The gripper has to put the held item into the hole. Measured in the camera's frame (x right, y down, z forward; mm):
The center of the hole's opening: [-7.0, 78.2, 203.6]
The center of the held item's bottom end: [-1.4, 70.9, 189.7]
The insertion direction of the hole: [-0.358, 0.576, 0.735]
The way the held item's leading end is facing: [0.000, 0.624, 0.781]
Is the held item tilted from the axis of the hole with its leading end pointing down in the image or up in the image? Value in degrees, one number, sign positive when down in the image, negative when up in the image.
0.5
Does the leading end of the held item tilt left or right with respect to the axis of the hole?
Right
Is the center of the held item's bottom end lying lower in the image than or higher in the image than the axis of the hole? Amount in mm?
3 mm lower
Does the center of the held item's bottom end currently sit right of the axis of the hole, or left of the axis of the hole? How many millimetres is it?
0 mm
